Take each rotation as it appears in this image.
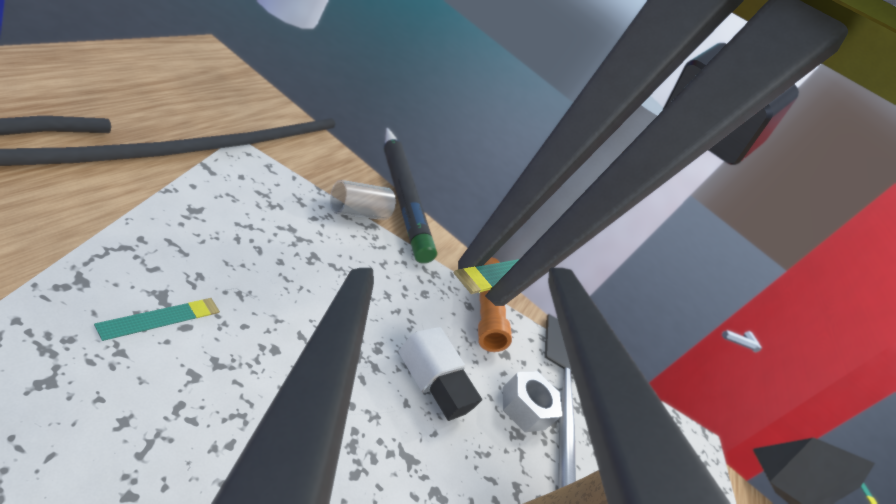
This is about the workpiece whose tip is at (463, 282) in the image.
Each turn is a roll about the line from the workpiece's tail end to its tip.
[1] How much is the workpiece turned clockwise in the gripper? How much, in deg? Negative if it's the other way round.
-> 6
